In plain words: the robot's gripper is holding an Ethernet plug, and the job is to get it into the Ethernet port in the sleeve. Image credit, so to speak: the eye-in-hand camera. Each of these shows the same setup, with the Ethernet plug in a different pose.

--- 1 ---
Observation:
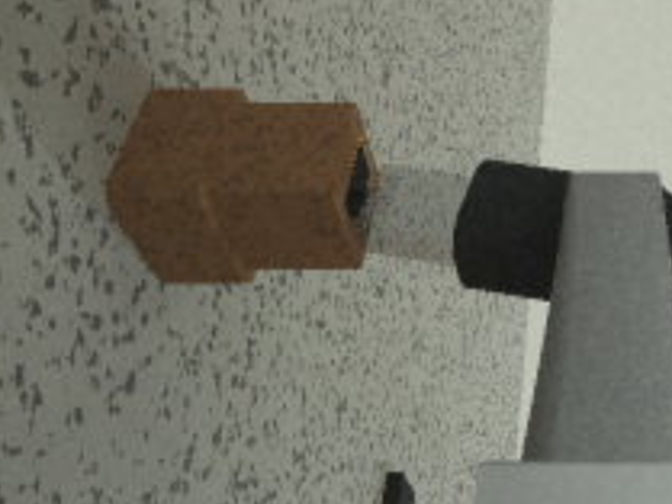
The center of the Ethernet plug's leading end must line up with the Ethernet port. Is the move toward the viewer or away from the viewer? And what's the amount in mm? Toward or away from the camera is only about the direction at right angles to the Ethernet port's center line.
toward, 3.1 mm

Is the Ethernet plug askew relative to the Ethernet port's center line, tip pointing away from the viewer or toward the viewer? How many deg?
away, 8°

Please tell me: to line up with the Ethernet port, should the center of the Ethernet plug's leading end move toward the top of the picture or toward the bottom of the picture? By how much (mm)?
up, 2.9 mm

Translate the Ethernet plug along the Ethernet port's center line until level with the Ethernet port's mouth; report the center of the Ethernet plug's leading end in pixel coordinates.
(364, 207)

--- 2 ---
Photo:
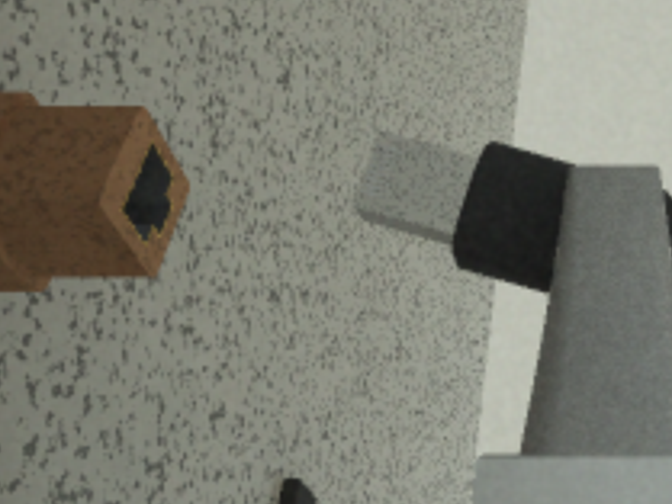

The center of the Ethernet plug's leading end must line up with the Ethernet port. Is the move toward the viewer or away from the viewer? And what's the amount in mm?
toward, 3.2 mm

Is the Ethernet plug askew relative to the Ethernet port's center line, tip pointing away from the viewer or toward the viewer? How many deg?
away, 2°

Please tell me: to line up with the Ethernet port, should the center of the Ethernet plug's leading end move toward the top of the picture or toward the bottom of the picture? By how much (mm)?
down, 2.4 mm

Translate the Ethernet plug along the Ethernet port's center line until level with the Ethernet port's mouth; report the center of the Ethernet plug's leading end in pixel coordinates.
(160, 175)

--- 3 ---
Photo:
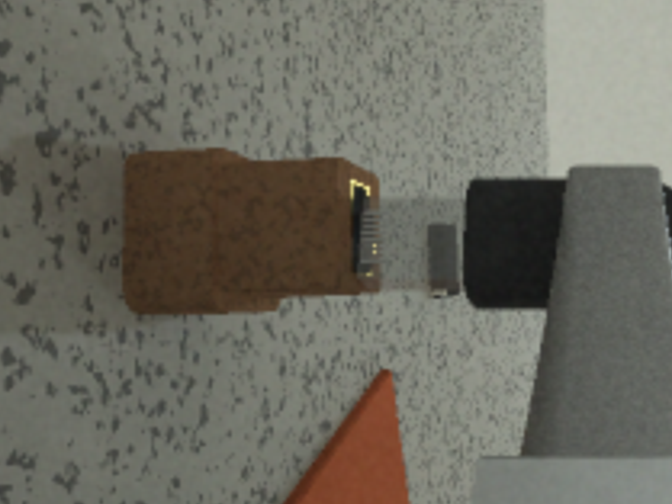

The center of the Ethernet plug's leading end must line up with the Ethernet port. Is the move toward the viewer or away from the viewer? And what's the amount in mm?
away, 0.3 mm

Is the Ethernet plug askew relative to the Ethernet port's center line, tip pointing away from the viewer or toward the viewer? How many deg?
toward, 3°

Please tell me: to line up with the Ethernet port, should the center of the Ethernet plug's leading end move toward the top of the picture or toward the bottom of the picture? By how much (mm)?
up, 2.2 mm

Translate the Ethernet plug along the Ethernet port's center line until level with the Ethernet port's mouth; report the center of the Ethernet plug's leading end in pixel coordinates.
(361, 244)

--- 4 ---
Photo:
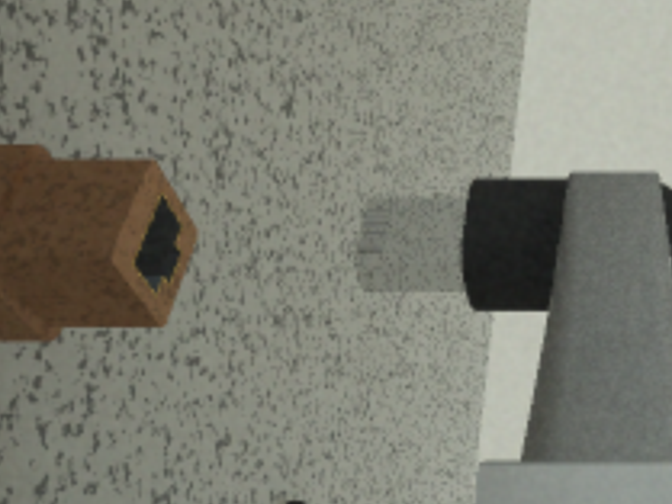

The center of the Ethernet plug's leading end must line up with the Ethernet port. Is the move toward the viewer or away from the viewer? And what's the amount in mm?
0.0 mm

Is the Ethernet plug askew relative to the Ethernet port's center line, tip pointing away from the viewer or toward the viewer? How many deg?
0°

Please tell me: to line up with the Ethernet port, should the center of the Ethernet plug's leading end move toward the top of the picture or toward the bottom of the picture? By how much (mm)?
0.0 mm

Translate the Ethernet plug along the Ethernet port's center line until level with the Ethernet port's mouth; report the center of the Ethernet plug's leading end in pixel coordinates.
(158, 244)

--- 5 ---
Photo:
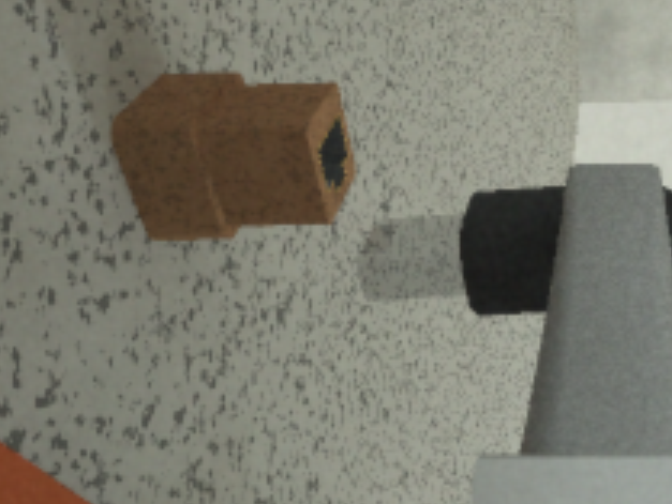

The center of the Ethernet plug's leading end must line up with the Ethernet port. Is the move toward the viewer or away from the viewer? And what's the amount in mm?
away, 16.4 mm

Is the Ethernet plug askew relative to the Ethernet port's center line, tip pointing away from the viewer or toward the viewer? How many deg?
away, 2°

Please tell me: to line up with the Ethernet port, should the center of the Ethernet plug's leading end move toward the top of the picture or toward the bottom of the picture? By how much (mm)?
up, 16.2 mm

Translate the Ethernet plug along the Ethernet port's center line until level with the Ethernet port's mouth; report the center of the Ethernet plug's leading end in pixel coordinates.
(299, 260)

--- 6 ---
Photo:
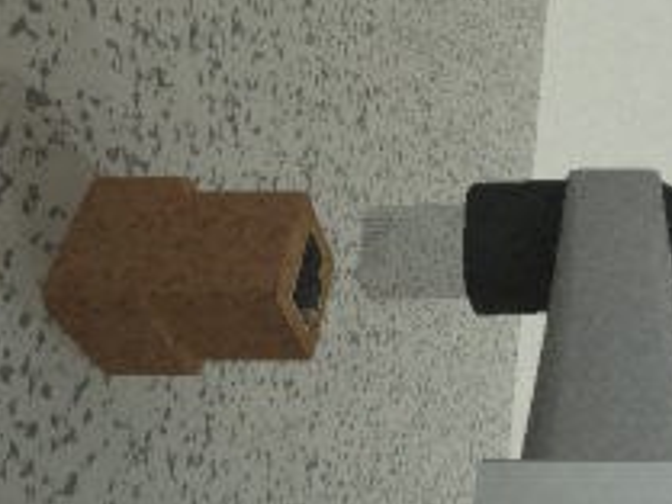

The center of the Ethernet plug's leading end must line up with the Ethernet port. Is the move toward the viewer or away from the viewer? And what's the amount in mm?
toward, 2.6 mm

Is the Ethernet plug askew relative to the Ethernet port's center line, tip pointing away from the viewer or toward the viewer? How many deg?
away, 1°

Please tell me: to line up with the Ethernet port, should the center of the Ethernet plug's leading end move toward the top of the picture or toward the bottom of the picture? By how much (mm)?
down, 3.2 mm

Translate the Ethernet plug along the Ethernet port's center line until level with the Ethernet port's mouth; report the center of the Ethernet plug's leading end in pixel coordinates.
(314, 254)

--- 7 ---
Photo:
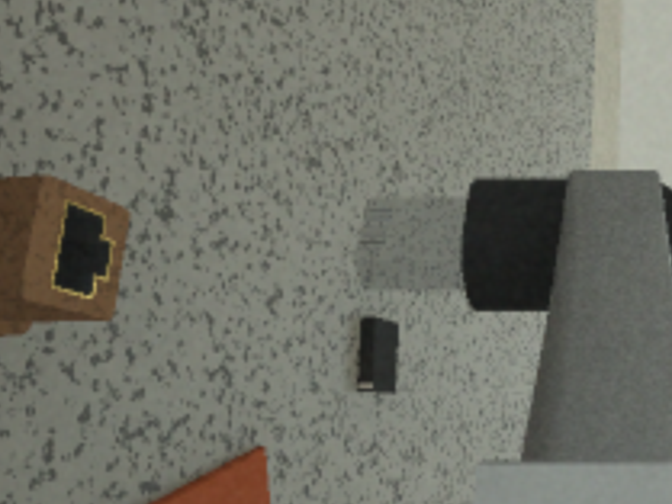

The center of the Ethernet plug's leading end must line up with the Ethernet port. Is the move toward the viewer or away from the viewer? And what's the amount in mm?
toward, 4.1 mm

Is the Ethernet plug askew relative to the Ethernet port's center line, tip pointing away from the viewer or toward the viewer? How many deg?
toward, 11°

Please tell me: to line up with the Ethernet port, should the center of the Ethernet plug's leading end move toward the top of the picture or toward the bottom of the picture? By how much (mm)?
up, 0.9 mm

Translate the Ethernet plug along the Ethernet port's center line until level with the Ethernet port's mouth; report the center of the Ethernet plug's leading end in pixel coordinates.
(101, 255)

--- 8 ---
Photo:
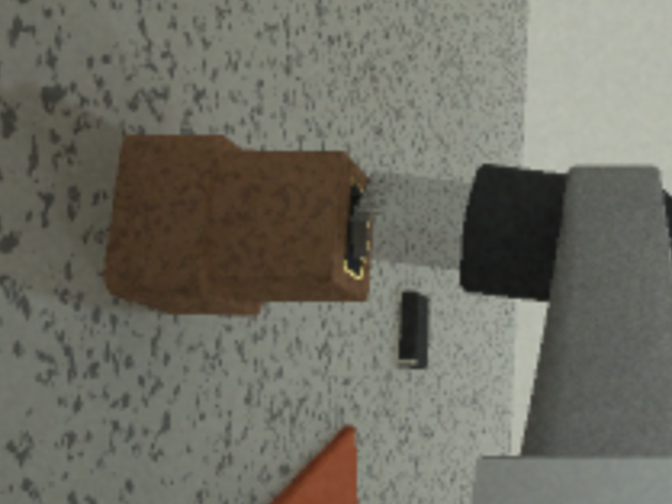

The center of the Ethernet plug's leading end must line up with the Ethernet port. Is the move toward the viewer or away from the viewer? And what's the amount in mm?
away, 0.2 mm

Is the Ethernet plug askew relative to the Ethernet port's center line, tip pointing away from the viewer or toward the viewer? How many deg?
toward, 3°

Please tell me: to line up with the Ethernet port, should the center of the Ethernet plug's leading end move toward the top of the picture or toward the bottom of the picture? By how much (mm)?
down, 2.3 mm

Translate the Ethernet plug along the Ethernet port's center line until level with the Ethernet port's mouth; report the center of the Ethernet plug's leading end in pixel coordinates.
(355, 213)
